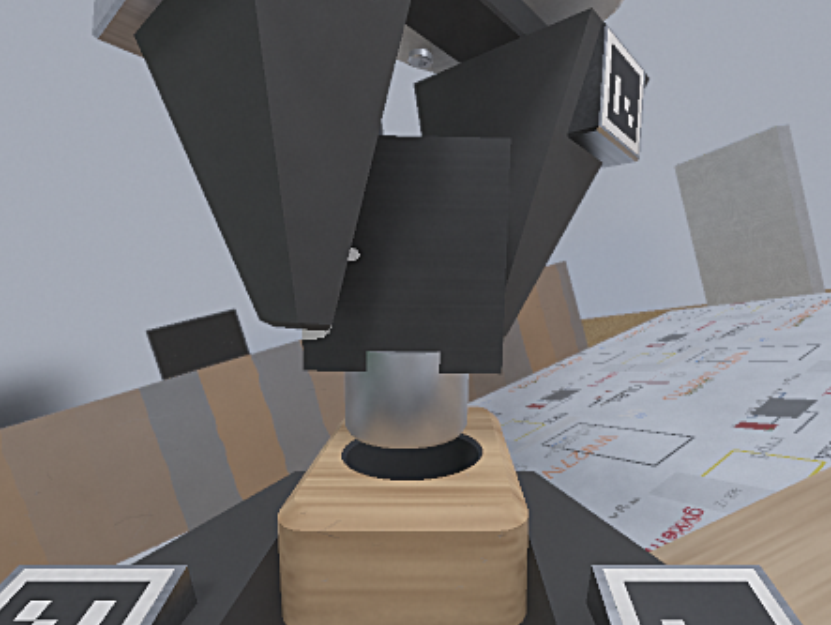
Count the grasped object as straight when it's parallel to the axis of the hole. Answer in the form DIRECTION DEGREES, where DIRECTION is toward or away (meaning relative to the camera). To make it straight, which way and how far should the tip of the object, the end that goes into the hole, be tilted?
toward 2

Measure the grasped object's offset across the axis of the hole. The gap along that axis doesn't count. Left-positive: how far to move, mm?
-0.9 mm

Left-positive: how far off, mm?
0.9 mm

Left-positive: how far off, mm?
0.9 mm

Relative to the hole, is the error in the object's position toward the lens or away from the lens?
Toward the lens

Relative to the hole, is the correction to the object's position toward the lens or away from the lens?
Away from the lens
